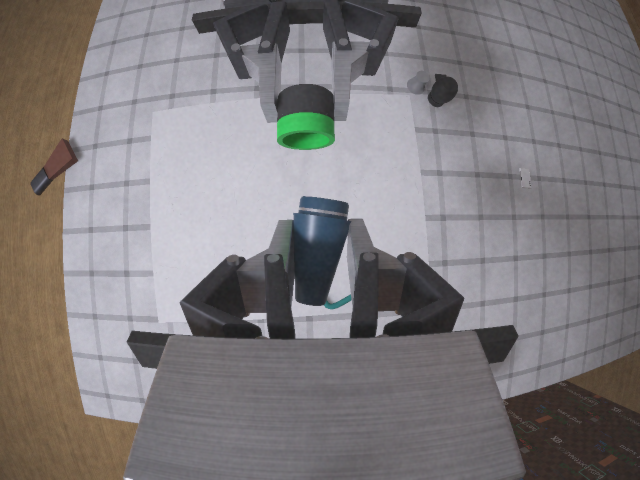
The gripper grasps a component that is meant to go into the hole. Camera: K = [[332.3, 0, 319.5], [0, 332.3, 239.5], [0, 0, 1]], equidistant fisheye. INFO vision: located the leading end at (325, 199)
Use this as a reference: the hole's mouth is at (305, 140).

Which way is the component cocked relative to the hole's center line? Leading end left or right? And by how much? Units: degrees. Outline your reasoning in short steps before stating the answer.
Leading end at (325, 199)
30 mm back along its center line: (315, 266)
If it were straight, that would be at (326, 268)
The difference has a component of 10.7 px left
At about 2.27 px/mm, that's 10.7 / 2.27 = 4.7 mm
Its rear end leans asin(4.7 / 30) = 9° that way, so its leading end points right
Answer: Right, 9°

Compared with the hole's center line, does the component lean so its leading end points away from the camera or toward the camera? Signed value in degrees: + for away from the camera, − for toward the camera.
-6

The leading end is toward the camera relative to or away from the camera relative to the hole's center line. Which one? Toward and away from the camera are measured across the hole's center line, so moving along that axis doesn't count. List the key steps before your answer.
Leading end at (325, 199), hole at (305, 140)
Gap along the axis ≈ 29.3 mm
Pushed straight in, it lands at (323, 137)
Its miss has a component of 3.0 px toward the camera
Scale that way ≈ 0.74 px/mm
Offset = 3.0 / 0.74 = 4.1 mm
Answer: Toward
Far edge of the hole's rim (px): (306, 148)
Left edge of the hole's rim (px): (282, 141)
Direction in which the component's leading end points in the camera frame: [0.14, -0.99, -0.06]
